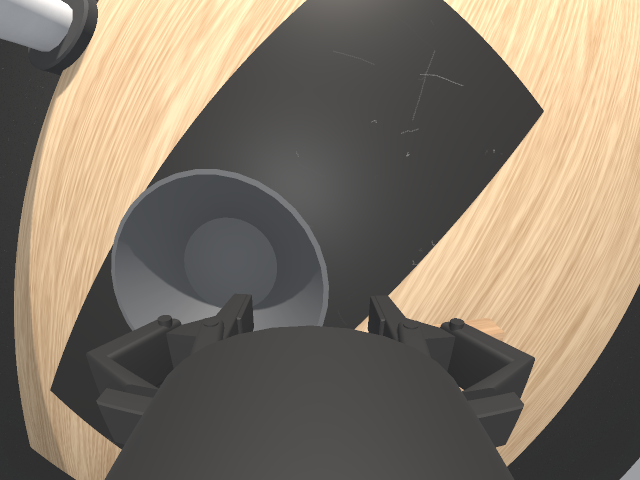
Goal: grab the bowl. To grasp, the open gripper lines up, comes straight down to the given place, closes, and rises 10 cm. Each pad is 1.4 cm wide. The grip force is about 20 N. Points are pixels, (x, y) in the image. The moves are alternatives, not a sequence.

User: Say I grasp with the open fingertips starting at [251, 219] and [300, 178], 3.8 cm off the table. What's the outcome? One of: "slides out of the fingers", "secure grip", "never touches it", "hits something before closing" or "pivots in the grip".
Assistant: pivots in the grip

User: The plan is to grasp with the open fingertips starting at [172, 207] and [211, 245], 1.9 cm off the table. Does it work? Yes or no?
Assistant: No
